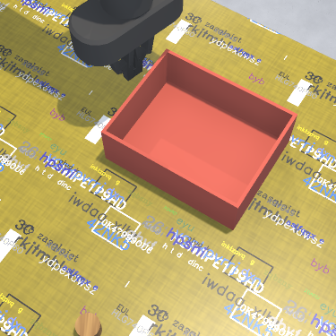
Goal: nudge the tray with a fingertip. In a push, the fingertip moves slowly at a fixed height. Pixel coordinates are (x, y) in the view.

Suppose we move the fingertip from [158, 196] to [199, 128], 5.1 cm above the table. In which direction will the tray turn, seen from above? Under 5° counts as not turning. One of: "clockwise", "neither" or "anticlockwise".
neither
